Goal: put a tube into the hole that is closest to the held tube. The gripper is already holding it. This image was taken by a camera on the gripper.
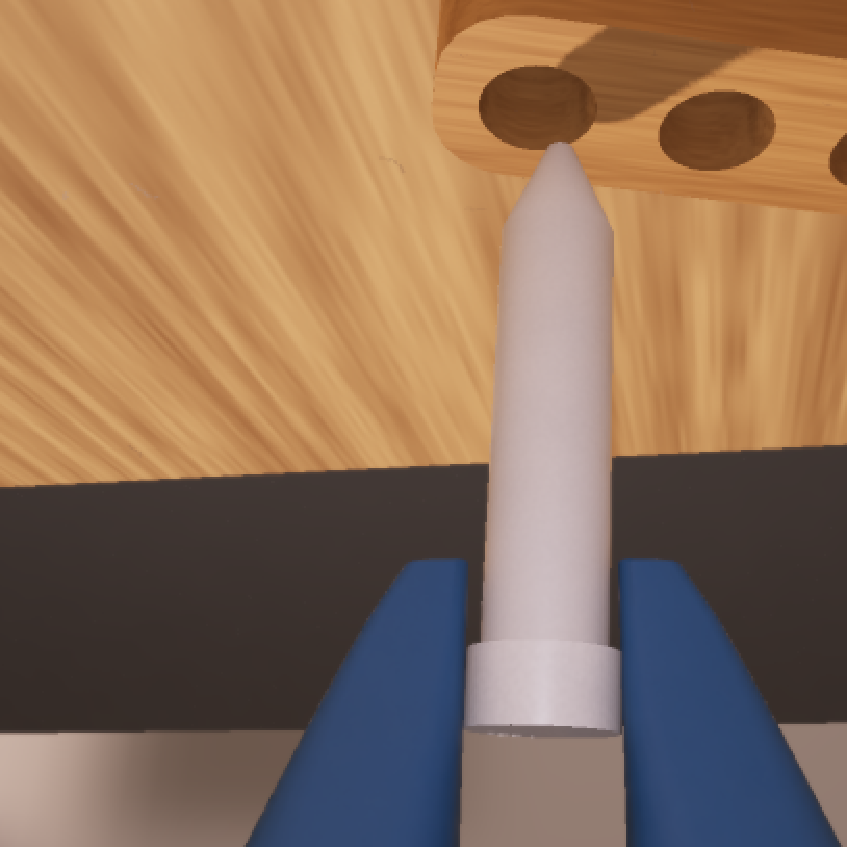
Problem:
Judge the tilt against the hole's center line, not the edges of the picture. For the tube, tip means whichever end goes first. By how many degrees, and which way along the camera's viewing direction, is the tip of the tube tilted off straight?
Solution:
6° toward the camera
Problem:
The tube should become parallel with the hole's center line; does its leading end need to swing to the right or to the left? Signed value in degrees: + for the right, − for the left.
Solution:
-1
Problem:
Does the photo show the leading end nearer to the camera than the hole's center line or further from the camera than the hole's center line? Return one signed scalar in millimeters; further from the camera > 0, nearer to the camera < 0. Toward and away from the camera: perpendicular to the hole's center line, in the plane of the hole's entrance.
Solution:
0.8
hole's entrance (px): (537,109)
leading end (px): (560,150)
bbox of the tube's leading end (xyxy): [546, 141, 573, 158]
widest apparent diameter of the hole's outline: 119 px
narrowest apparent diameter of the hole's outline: 85 px
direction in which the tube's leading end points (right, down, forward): [0.03, -0.94, 0.34]
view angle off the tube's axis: 55 degrees
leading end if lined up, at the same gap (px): (536,145)
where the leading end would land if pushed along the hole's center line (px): (560,114)
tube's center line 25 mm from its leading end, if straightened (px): (558,300)
